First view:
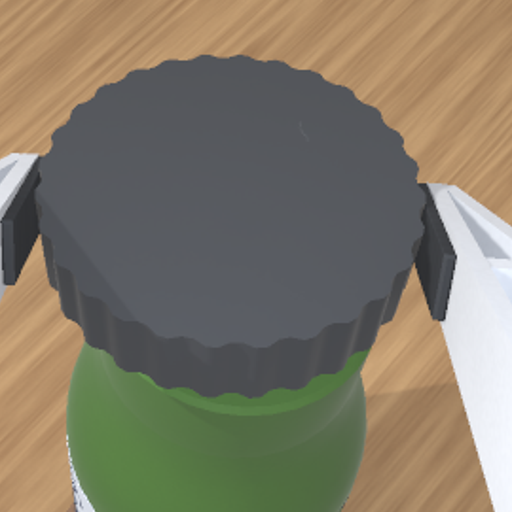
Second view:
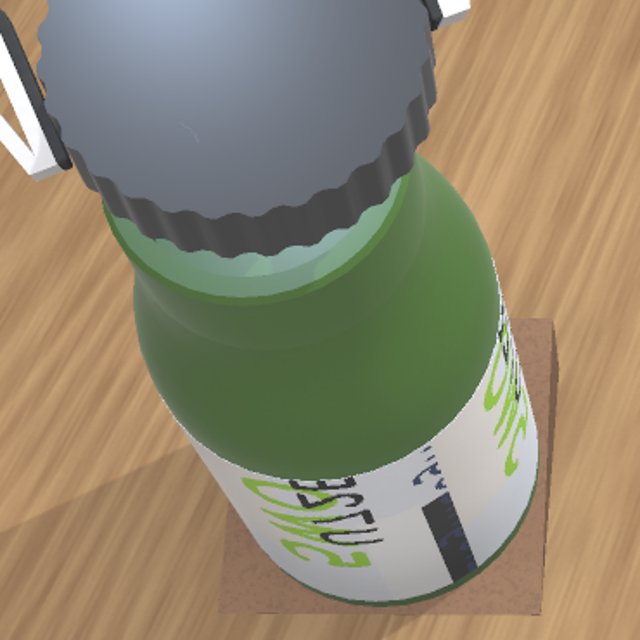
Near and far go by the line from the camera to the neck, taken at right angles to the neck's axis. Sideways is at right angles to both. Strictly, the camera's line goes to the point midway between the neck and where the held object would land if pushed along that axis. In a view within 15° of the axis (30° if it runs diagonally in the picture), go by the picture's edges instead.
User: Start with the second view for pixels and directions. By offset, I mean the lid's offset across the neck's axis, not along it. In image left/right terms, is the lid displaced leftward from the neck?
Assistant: No

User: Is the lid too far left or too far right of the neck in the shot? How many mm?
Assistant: Right, 3.4 mm

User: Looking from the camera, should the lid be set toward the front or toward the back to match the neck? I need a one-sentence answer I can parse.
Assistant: It should be set toward the front.

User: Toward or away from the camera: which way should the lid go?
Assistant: Toward the camera

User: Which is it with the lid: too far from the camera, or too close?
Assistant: Too far from the camera, 2.3 mm.

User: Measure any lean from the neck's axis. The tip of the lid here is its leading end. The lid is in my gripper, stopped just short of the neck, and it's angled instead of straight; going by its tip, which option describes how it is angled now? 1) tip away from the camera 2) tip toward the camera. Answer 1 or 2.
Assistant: 1

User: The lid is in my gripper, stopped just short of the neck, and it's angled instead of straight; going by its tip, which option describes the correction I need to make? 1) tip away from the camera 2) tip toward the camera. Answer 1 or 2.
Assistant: 2

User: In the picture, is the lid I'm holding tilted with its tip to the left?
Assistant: Yes

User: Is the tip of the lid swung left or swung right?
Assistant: It's swung left.
